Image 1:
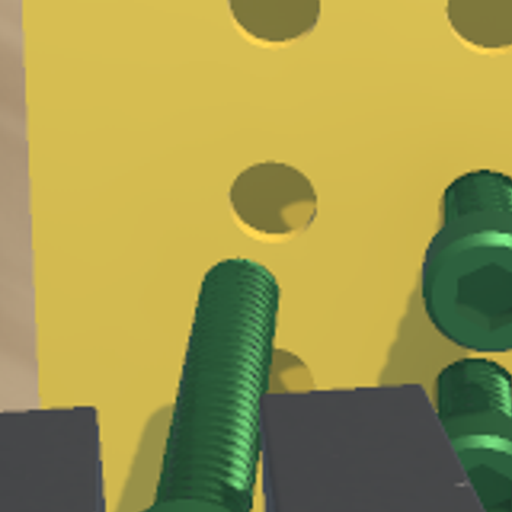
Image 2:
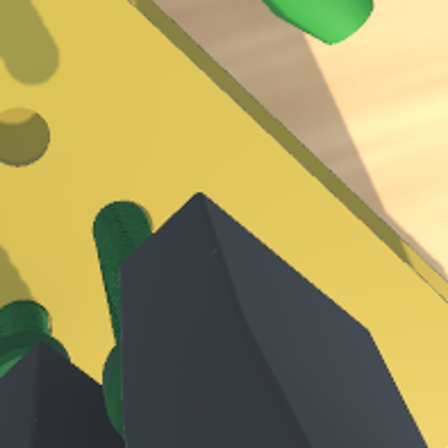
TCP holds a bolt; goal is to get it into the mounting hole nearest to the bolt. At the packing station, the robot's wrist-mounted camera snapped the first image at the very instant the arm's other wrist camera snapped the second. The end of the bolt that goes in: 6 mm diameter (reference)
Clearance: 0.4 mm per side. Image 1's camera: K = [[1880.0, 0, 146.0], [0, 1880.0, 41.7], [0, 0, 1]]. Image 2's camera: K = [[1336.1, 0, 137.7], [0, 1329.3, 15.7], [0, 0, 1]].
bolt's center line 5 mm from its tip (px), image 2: (125, 245)
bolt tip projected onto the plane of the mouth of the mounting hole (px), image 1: (248, 243)
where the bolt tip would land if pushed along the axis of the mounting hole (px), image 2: (111, 197)
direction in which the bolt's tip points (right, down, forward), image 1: [0.13, -0.38, 0.92]
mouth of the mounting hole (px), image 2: (122, 228)
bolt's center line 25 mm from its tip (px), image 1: (204, 496)
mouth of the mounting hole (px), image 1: (272, 202)
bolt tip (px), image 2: (120, 226)
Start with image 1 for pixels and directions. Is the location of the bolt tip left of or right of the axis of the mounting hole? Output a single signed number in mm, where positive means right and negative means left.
-1.3
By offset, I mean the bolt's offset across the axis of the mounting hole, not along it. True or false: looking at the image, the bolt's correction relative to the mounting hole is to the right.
True
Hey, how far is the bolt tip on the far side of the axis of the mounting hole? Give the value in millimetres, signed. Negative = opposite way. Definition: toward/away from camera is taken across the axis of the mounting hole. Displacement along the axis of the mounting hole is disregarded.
3.8
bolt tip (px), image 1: (240, 291)
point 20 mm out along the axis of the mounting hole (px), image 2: (148, 312)
